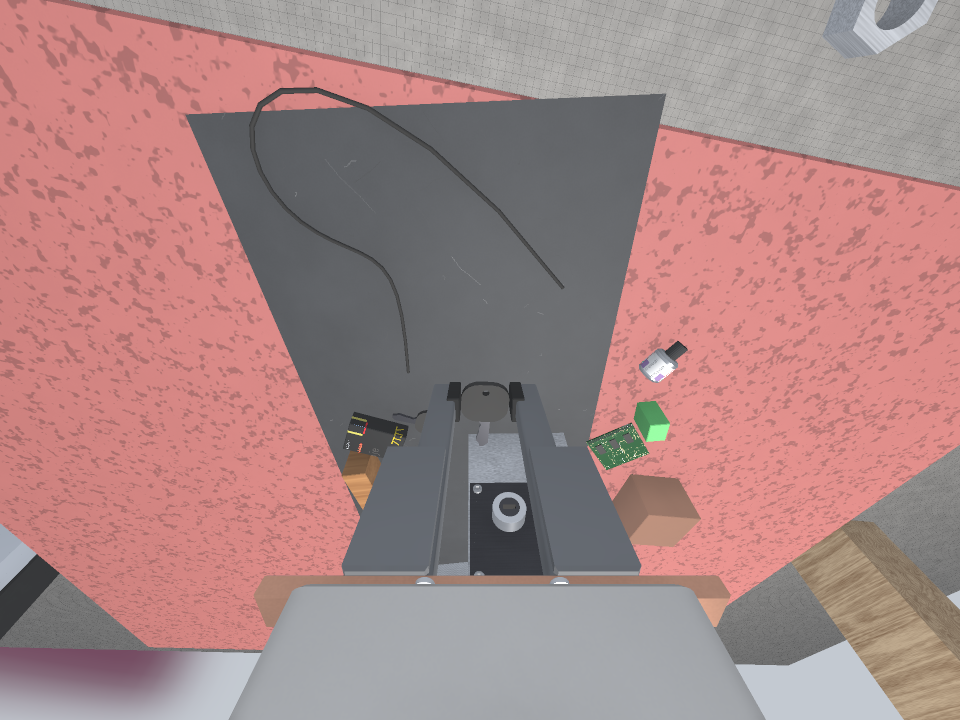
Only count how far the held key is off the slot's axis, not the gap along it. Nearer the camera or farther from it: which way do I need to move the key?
Nearer the camera.
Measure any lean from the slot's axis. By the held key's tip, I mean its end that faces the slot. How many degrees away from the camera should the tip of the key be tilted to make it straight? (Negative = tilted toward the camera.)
2°
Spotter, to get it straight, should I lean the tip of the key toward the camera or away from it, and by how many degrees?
Away from the camera, 2°
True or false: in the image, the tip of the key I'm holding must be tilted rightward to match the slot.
True
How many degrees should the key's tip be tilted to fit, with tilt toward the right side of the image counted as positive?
3°
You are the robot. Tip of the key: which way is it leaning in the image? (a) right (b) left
b
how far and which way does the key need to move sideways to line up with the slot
20.4 mm right
